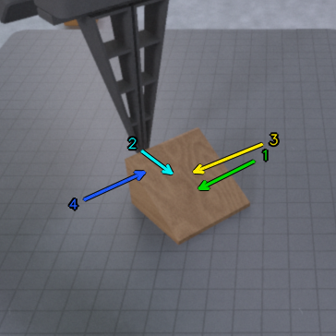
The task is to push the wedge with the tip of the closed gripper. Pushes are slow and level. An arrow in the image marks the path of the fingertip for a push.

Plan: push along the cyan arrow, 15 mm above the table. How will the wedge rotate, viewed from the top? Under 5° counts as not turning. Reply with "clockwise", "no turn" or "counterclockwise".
no turn
